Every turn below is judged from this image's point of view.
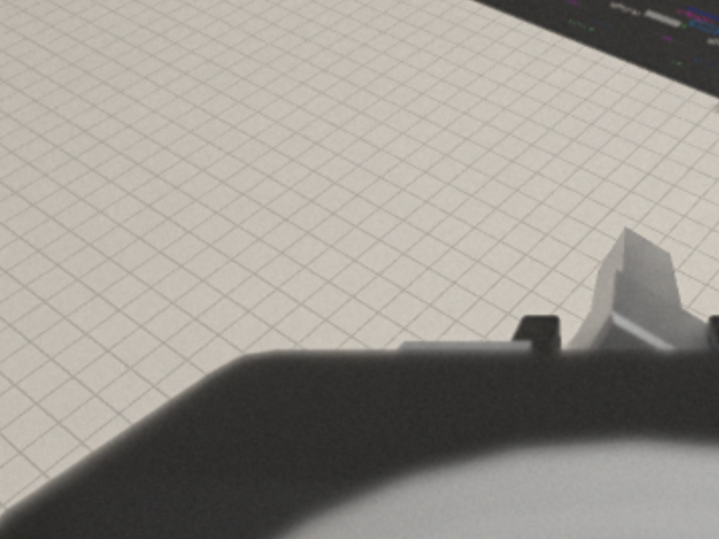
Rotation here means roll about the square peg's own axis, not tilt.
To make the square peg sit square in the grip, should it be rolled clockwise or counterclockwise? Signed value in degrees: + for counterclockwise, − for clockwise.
31
